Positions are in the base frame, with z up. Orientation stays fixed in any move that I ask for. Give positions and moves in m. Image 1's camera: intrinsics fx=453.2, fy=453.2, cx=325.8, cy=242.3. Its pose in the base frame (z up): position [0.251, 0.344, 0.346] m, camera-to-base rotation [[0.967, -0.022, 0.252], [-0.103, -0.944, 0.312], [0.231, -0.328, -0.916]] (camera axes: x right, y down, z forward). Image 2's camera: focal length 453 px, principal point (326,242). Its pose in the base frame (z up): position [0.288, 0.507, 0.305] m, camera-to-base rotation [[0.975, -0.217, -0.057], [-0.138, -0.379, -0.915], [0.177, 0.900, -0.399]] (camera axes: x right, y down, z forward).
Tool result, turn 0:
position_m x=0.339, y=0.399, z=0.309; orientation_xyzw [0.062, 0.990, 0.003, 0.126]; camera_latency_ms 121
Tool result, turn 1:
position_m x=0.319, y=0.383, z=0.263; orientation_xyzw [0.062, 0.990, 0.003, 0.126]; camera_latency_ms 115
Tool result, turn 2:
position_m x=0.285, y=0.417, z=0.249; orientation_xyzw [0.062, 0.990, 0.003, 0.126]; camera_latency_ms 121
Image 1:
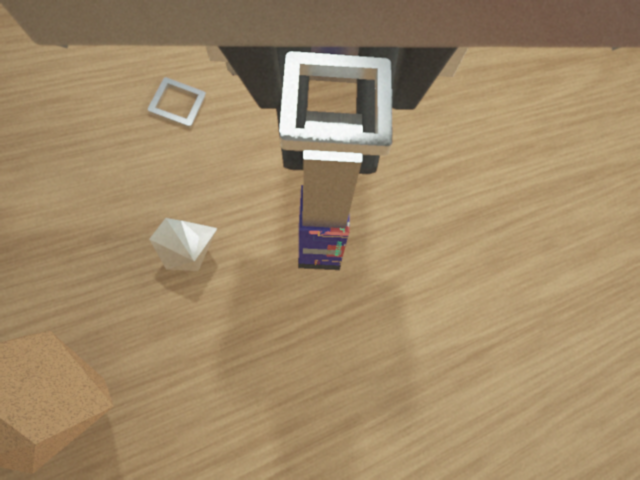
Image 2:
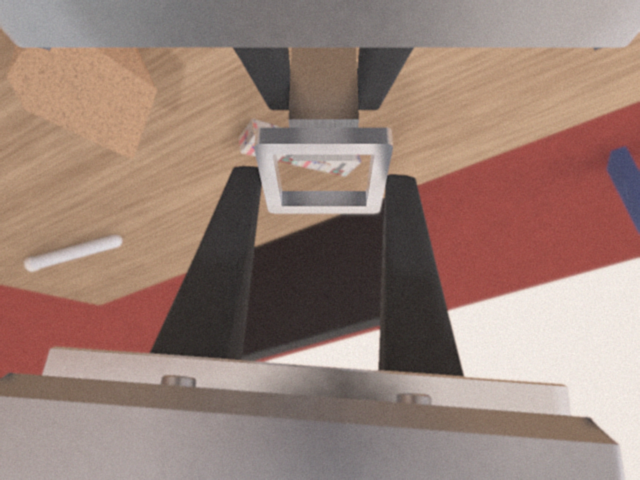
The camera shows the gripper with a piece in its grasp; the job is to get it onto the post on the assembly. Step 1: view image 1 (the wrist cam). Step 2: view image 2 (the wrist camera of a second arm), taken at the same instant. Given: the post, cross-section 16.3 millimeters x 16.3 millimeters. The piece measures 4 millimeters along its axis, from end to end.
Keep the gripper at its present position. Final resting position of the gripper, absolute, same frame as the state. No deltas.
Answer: x=0.285, y=0.417, z=0.249

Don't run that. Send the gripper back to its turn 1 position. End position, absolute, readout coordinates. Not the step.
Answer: x=0.319, y=0.383, z=0.263

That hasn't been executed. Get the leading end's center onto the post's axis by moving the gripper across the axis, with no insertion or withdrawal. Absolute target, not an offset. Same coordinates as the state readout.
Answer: x=0.285, y=0.415, z=0.249
